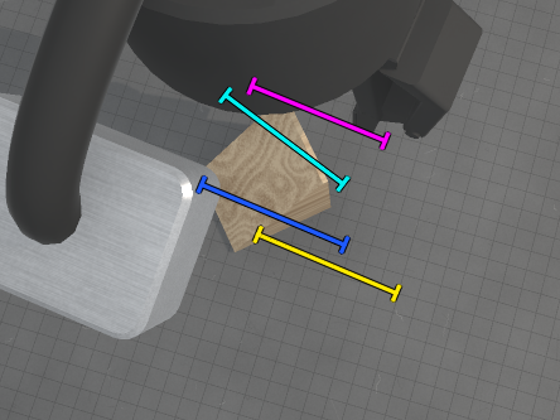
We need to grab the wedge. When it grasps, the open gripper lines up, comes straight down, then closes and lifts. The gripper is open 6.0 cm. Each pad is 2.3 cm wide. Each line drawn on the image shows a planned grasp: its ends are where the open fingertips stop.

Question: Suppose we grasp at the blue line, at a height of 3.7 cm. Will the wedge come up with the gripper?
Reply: No
